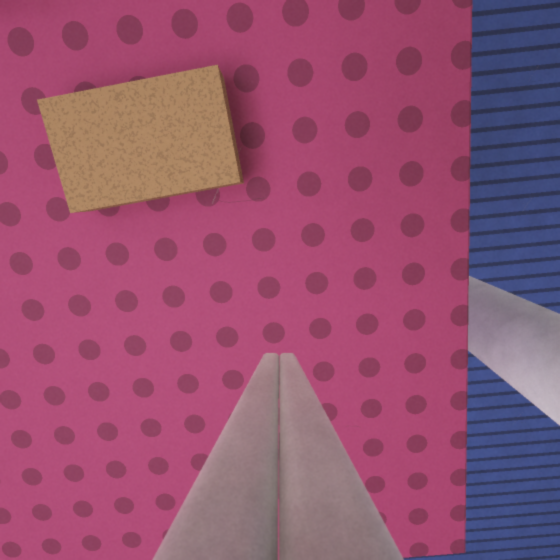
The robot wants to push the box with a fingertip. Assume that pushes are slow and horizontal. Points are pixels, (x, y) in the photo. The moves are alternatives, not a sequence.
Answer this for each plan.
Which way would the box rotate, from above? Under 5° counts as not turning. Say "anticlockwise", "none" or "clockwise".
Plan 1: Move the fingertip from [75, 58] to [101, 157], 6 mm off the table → anticlockwise
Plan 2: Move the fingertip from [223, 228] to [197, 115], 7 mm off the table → anticlockwise
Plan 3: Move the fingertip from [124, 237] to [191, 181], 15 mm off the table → anticlockwise
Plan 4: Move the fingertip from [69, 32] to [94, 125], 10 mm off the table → anticlockwise
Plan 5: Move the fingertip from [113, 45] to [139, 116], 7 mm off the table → none
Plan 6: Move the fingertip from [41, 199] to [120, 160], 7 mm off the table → none
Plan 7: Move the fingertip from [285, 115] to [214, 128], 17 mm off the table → none
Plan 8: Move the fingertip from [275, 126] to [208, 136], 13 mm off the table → none
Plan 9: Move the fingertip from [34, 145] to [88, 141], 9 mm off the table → none
